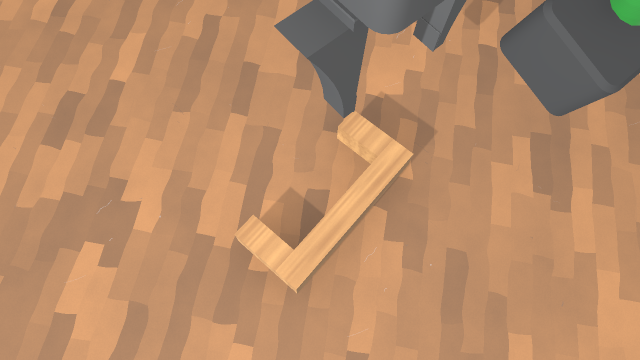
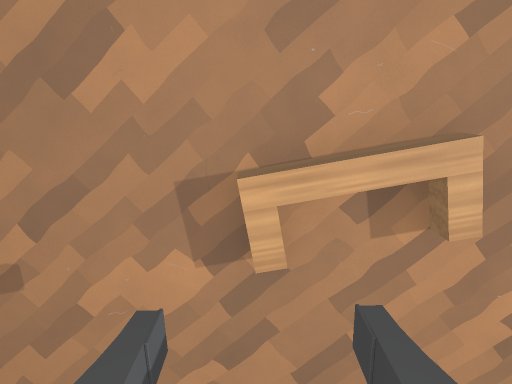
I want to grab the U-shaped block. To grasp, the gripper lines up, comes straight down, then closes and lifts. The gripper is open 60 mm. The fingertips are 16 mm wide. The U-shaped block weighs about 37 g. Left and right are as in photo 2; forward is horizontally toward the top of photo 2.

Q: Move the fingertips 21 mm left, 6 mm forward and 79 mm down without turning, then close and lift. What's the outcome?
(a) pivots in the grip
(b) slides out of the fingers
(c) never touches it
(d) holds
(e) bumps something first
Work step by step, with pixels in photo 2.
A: Open fingertips: [164, 223] and [273, 221]
Their height above the table: 8 mm
Way in: a finger hits the U-shaped block at [276, 242].
Answer: e
